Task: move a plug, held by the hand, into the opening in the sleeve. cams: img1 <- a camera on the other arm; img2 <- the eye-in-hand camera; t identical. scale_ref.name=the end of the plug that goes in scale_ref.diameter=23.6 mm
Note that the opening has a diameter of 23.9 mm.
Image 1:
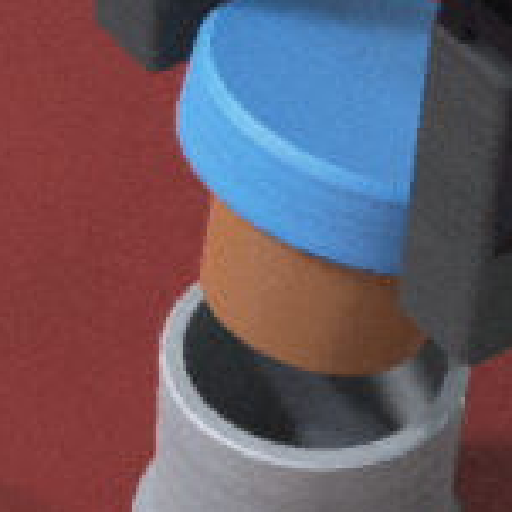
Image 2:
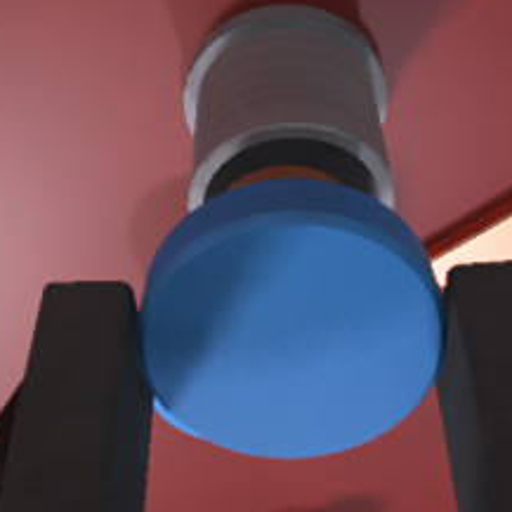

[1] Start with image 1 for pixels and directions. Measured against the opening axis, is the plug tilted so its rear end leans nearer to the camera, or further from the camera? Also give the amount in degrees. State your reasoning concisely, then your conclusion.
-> Leading end at (314, 299)
20 mm back along its center line: (375, 118)
If it were straight, that would be at (330, 133)
The difference has a component of 24.5 px further from the camera
At about 7.84 px/mm, that's 24.5 / 7.84 = 3.1 mm
Its rear end leans asin(3.1 / 20) = 9° that way, so its leading end points nearer to the camera
Answer: Further, 9°

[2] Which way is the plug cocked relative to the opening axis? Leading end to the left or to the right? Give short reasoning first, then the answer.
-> Leading end at (314, 299)
20 mm back along its center line: (375, 118)
If it were straight, that would be at (330, 133)
The difference has a component of 43.4 px to the right
At about 11.83 px/mm, that's 43.4 / 11.83 = 3.7 mm
Its rear end leans asin(3.7 / 20) = 11° that way, so its leading end points to the left
Answer: Left

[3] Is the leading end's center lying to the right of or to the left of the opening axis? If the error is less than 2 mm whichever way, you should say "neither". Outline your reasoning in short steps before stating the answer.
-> Leading end at (314, 299), opening at (314, 352)
Gap along the axis ≈ 5.9 mm
Pushed straight in, it lands at (309, 345)
Its miss has a component of 6.0 px to the left
Scale that way ≈ 11.09 px/mm
Offset = 6.0 / 11.09 = 0.5 mm
Answer: neither

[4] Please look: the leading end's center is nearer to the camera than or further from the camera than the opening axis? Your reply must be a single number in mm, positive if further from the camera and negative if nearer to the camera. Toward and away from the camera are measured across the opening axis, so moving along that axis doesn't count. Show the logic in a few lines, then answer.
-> Image 1: leading end at (314, 299), opening at (314, 352)
Image 2: leading end at (286, 239), opening at (292, 208)
Let g be the gap along the axis, d the offset away from image 1's camera, and s the offset to the right in image 1
s ≈ -0.5 mm
In image 1 it looks 4.7 mm out along the axis: 0.7 g + 0.72 d = 4.7
In image 2 it looks 3.9 mm out along the axis: 0.67 g - 0.5 d - 0.55 s = 3.9
Solving: g = 6.0 mm, d = 0.7 mm
Answer: 0.7
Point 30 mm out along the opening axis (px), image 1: (340, 103)
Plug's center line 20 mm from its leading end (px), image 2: (291, 332)
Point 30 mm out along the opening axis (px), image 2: (302, 393)
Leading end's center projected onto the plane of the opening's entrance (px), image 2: (285, 208)

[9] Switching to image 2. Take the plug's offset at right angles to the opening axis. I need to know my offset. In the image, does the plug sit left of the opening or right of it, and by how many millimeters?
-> Left of it, 0.9 mm

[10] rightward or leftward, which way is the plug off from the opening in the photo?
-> leftward
